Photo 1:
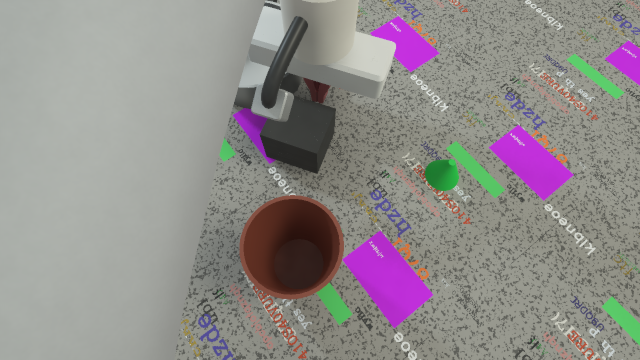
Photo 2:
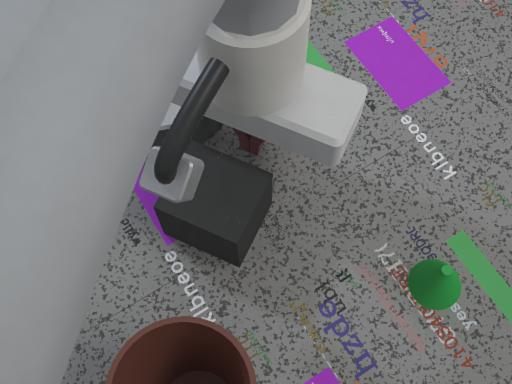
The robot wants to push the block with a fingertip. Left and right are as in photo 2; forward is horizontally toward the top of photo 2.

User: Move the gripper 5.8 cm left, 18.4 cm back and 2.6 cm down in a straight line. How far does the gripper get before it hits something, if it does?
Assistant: About 2.7 cm
